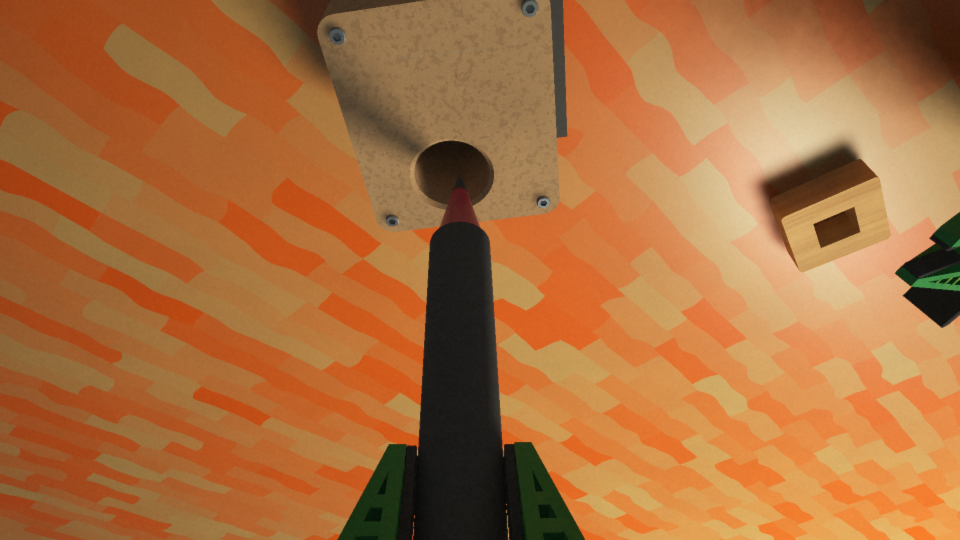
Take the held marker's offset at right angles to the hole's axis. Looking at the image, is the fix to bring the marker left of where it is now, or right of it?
The fix is to bring it left.
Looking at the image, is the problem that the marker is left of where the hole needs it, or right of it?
It's right of it.
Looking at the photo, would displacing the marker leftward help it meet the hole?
Yes
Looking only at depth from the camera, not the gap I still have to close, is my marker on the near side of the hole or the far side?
It's on the far side.
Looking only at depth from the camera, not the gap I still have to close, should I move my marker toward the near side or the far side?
Toward the near side.
